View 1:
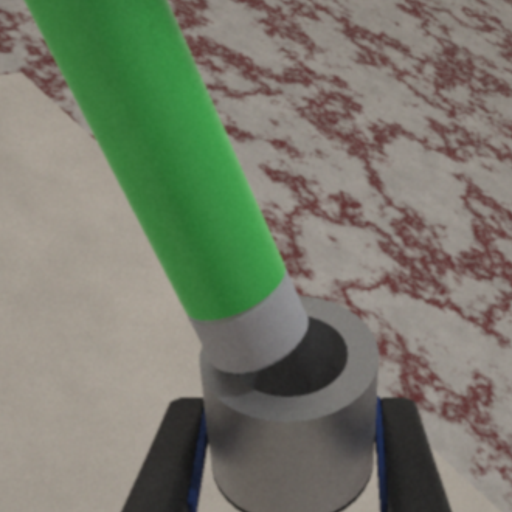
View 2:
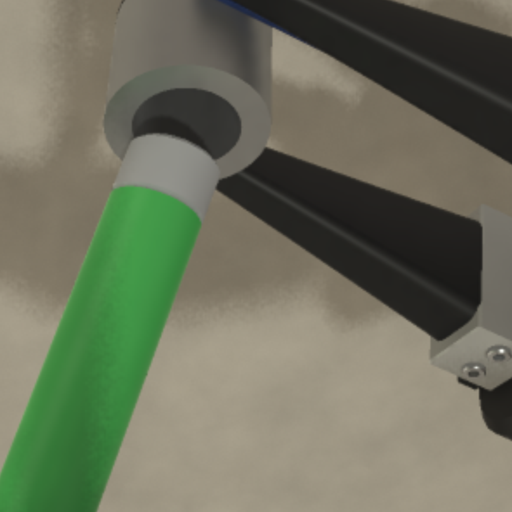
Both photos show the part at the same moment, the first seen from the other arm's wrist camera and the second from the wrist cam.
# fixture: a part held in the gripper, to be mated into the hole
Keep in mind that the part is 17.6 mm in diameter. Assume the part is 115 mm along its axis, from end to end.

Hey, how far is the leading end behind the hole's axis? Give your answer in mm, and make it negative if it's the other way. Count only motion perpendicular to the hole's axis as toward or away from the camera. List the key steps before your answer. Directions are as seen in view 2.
View 2: leading end at (175, 157), hole at (186, 128)
View 1: leading end at (260, 342), hole at (289, 353)
Let g be the gap along the axis, d the offset away from view 2's camera, and s the offset to the right in view 2
s ≈ -1.5 mm
In view 2 it looks 5.2 mm out along the axis: 0.72 g + 0.7 d = 5.2
In view 1 it looks -4.7 mm across the axis (right is positive): -0.94 d + 0.34 s = -4.7
Solving: g = 2.9 mm, d = 4.5 mm
Answer: 4.5
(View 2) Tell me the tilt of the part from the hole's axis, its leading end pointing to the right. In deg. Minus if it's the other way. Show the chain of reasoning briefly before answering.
Leading end at (175, 157)
50 mm back along its center line: (81, 405)
If it were straight, that would be at (158, 392)
The difference has a component of 78.9 px to the left
At about 6.03 px/mm, that's 78.9 / 6.03 = 13.1 mm
Its back end leans asin(13.1 / 50) = 15° that way, so its leading end points to the right
Answer: 15
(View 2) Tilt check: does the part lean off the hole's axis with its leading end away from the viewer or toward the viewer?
toward
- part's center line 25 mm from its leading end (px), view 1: (200, 216)
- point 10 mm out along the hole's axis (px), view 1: (287, 309)
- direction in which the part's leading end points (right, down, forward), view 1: [0.34, 0.82, 0.46]
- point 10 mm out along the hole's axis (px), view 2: (183, 169)
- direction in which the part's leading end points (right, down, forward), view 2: [0.35, -0.91, 0.23]
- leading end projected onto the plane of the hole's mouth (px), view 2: (176, 145)
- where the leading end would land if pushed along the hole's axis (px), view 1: (261, 355)
